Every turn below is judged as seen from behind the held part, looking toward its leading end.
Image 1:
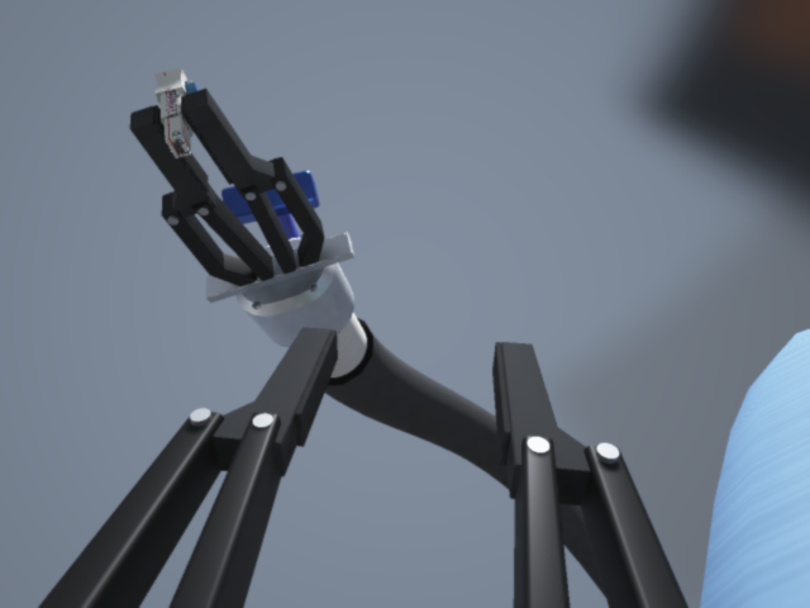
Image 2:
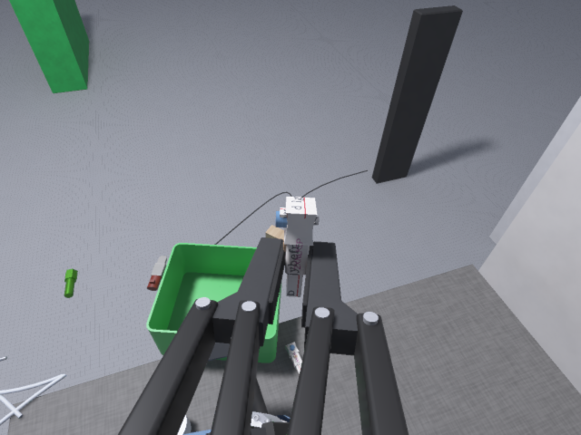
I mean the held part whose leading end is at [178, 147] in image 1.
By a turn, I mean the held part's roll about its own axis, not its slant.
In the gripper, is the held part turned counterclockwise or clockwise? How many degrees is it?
Counterclockwise, 6 degrees
